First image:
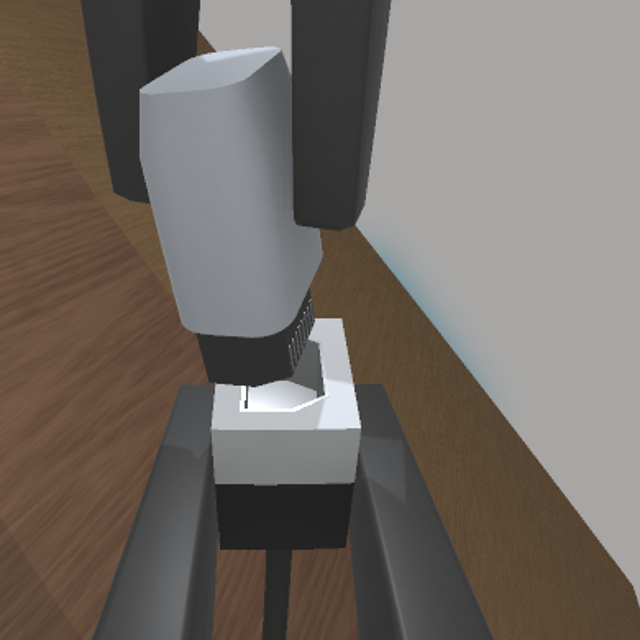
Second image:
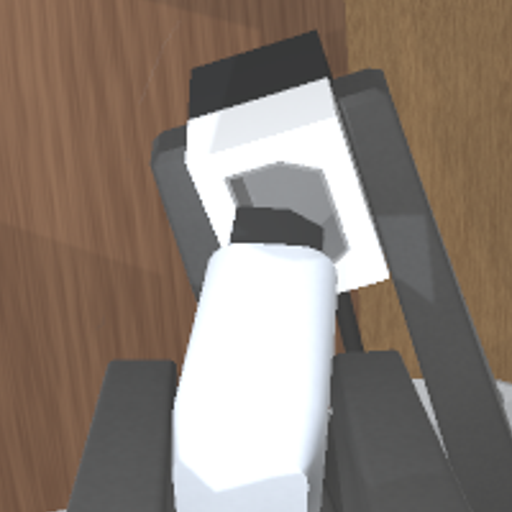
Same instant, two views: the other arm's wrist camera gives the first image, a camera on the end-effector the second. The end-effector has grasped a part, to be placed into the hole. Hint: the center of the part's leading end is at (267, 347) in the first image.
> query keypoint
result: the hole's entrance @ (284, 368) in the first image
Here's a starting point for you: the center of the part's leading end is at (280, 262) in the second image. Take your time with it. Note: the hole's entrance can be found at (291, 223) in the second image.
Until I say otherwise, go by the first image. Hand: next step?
Swing the part's rear end 9.0 degrees right, pivoting on its tip. Turn it 17.7 degrees counterclockwise, as seen from its rear end. Move the part 2.1 mm right and 1.6 mm away from the camera. Then slide it straight in.
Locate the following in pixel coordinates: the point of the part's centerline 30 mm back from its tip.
(222, 111)
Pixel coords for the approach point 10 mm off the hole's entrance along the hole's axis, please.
(285, 303)
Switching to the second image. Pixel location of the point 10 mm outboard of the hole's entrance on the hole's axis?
(298, 276)
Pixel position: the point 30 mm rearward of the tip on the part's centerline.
(247, 474)
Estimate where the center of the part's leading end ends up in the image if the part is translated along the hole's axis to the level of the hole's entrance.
(278, 239)
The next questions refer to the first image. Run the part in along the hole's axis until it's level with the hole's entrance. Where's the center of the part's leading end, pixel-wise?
(267, 376)
